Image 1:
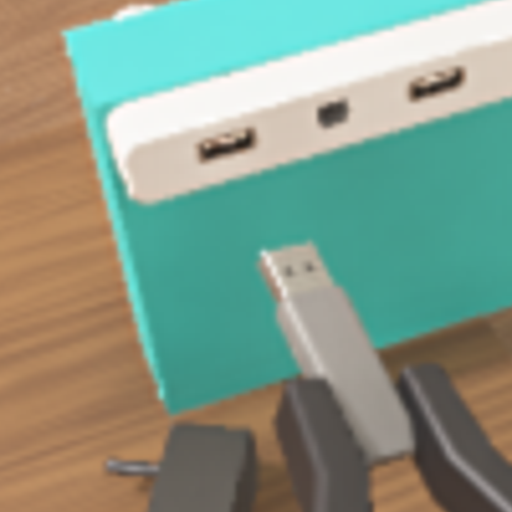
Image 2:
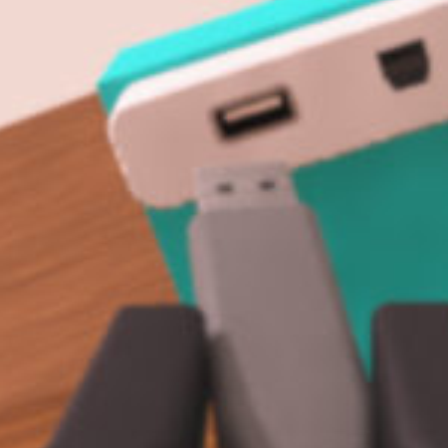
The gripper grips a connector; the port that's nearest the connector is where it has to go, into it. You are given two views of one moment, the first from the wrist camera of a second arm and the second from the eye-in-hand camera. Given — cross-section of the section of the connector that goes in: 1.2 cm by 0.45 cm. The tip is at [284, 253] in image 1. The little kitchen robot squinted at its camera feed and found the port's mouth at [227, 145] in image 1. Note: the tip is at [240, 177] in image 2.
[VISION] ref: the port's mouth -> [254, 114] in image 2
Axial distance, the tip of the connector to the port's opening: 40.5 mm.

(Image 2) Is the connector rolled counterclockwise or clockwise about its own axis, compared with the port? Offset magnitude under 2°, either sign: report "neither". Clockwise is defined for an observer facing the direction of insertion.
clockwise
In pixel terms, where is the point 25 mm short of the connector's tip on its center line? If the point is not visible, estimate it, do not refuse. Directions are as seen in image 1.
[334, 351]
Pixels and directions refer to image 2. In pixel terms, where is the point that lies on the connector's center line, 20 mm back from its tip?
[261, 271]
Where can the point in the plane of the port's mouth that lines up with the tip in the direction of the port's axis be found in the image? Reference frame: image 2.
[250, 98]
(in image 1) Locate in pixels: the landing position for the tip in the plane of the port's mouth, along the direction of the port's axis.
[227, 135]
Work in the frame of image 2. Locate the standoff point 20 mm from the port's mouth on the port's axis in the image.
[250, 151]
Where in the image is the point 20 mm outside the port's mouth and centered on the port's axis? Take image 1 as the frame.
[254, 201]
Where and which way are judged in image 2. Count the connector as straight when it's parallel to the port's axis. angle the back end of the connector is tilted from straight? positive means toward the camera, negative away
-13°
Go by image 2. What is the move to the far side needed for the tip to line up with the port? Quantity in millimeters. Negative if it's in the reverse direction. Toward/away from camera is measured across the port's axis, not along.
2.8
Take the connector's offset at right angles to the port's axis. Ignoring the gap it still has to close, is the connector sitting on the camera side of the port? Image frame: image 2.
Yes
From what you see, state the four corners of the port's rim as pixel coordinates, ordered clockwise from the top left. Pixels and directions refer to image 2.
[213, 112], [285, 89], [294, 117], [223, 140]
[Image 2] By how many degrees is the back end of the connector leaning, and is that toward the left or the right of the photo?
10°, toward the right.
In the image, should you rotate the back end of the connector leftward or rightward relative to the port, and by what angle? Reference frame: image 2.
Leftward, 10°
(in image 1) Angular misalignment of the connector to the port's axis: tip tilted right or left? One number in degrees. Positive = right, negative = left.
-1
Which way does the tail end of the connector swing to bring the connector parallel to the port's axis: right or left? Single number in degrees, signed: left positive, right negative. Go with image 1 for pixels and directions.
1
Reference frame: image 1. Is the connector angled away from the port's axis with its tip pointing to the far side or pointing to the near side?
near side
